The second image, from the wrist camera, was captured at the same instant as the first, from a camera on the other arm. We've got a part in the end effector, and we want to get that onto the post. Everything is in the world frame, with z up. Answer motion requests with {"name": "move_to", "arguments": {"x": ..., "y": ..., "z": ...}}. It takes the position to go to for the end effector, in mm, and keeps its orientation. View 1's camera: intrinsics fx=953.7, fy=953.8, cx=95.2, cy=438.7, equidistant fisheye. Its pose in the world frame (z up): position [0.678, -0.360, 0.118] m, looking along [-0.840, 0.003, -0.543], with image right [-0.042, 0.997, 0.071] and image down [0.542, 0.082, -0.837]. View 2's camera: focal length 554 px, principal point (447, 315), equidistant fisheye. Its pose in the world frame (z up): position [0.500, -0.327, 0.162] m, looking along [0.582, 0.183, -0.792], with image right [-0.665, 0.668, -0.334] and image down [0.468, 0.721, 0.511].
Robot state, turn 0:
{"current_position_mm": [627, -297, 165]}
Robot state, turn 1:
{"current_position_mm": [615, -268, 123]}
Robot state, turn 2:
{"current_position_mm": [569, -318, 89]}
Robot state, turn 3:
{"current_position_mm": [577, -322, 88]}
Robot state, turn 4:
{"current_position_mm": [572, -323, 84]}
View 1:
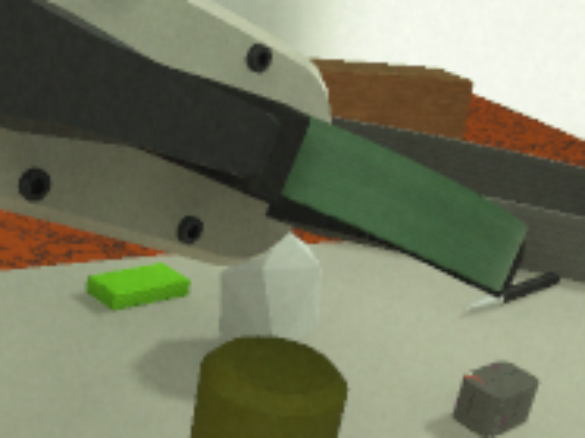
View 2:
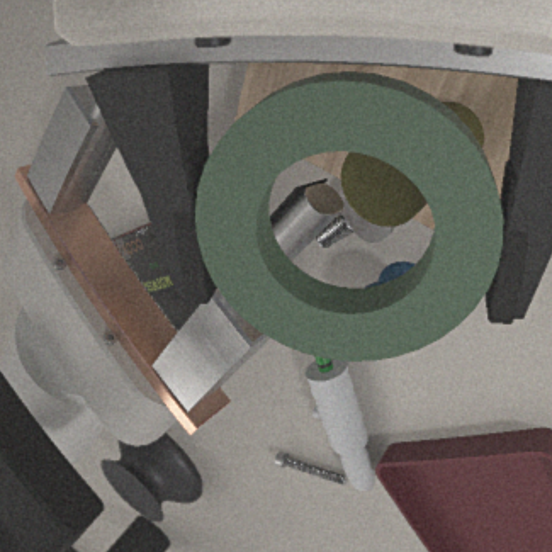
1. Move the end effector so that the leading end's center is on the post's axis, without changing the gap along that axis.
{"name": "move_to", "arguments": {"x": 577, "y": -325, "z": 84}}
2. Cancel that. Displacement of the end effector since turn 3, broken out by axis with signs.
[-5, -1, -4]
